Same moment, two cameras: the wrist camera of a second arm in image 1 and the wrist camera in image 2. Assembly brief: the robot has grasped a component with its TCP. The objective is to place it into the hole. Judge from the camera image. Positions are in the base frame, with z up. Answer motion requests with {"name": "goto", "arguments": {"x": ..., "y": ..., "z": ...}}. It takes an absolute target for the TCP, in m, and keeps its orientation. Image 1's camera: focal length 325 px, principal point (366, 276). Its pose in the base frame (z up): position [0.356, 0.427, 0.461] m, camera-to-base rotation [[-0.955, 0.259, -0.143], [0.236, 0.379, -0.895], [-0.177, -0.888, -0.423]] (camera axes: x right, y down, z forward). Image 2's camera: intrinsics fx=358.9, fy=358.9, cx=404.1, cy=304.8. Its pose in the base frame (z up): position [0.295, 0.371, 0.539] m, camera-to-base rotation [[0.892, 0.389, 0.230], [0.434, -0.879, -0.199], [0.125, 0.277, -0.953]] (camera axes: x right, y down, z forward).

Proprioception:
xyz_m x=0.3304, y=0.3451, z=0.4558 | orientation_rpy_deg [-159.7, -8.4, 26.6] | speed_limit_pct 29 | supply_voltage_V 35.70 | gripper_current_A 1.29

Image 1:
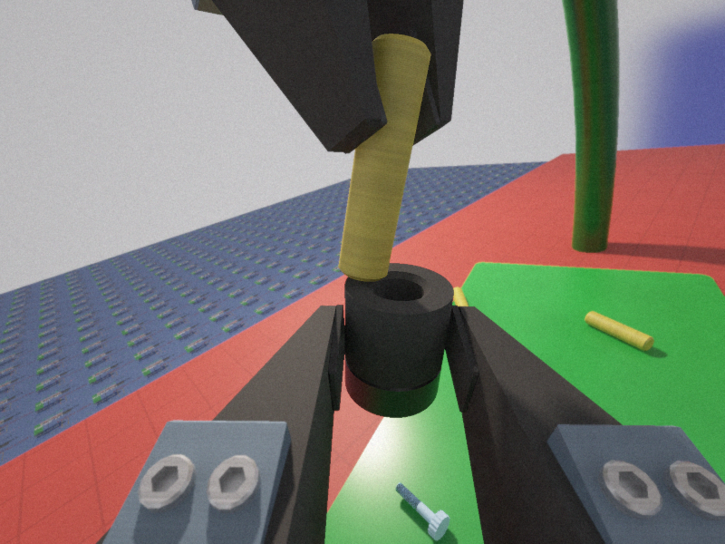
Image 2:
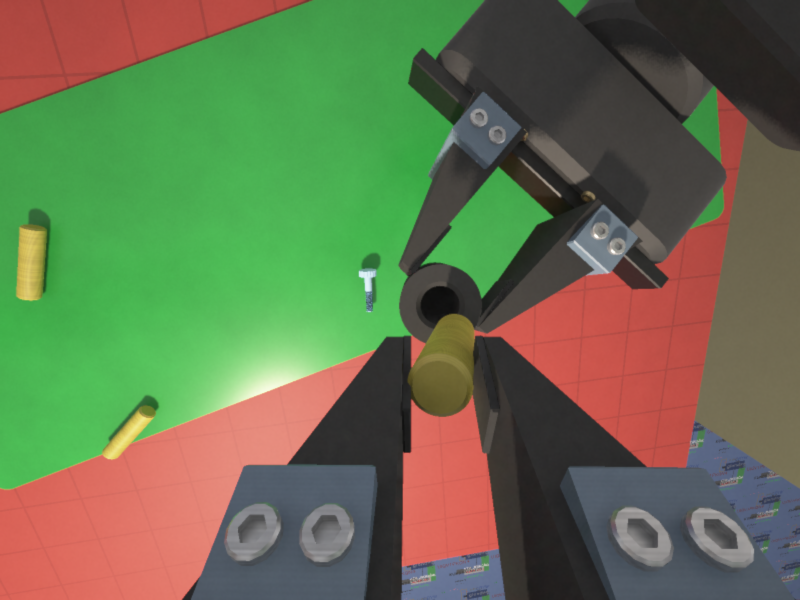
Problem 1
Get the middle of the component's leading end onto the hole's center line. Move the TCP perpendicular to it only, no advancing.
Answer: {"name": "goto", "arguments": {"x": 0.3219, "y": 0.3513, "z": 0.4537}}
